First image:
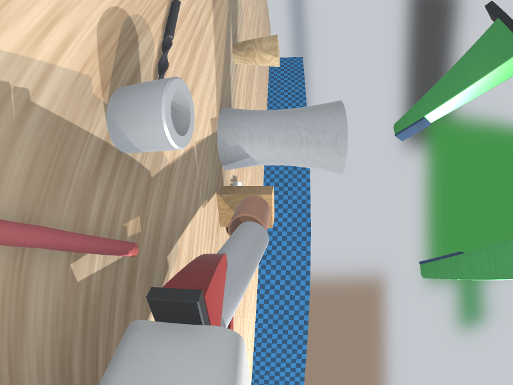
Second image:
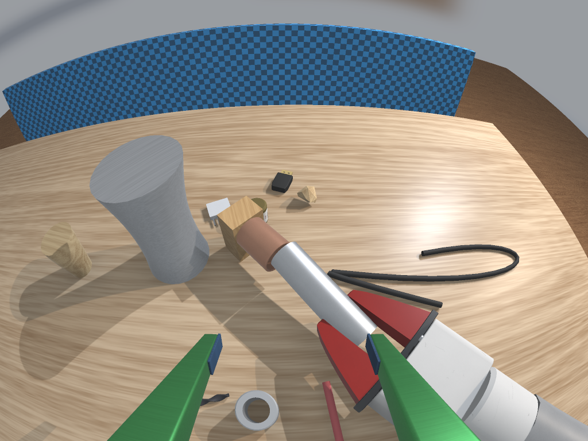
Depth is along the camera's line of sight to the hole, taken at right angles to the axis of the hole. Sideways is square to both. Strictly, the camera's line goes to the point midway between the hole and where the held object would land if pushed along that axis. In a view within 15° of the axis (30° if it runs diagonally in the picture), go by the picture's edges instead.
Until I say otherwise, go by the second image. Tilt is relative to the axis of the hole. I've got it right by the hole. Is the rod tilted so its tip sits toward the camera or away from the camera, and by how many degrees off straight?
Tip toward the camera, 5°
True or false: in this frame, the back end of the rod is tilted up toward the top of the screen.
False
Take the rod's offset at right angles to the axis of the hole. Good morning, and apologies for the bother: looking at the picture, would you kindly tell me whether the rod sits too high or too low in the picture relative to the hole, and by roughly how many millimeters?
Too high, by 5 mm
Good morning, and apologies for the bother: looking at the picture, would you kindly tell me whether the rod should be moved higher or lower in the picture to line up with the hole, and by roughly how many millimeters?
Lower, by 5 mm
